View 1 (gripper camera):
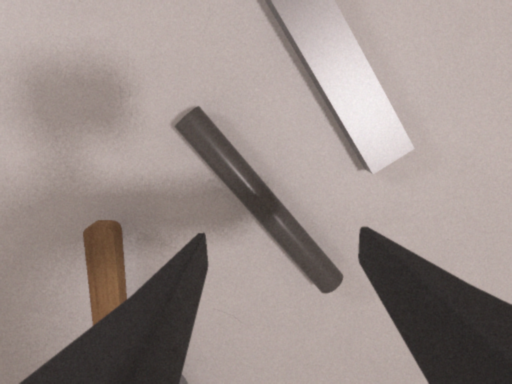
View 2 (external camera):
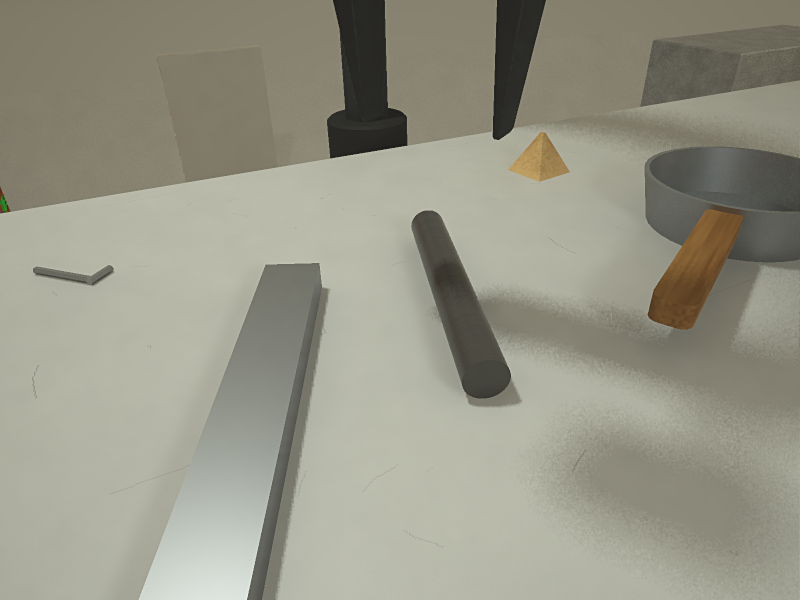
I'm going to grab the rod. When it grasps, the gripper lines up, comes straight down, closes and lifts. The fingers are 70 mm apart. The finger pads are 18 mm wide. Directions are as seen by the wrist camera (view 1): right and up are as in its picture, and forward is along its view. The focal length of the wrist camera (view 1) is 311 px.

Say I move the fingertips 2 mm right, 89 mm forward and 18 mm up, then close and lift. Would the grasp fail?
Yes

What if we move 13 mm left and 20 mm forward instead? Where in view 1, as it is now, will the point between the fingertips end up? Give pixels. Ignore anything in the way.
(255, 240)

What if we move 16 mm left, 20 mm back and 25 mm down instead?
(247, 317)

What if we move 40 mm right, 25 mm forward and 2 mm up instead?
(353, 234)

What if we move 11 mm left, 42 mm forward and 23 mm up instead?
(258, 196)
